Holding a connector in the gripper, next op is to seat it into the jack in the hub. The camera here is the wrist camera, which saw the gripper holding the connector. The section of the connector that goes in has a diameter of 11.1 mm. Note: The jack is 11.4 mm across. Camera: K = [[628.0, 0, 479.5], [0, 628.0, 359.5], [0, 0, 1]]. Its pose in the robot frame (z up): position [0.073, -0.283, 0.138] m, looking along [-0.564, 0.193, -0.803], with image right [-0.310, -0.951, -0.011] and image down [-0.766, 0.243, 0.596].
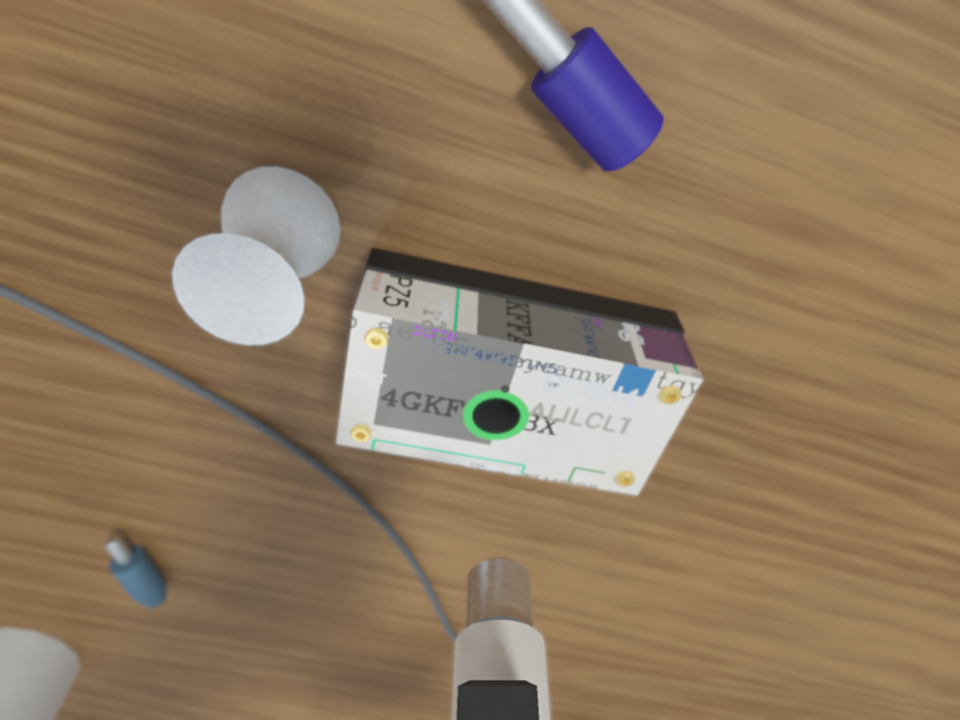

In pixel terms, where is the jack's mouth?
[496, 416]

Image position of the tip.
[498, 570]

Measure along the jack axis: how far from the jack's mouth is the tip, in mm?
41.4 mm

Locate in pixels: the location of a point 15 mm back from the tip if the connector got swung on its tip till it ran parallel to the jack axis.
[499, 650]

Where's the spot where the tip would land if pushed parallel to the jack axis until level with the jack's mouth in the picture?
[496, 416]

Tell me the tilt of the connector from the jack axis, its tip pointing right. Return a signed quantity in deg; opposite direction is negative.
0

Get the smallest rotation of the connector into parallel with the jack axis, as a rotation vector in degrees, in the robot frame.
[0, 0, 0]

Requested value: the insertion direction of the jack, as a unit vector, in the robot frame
[0.00, 0.00, -1.00]
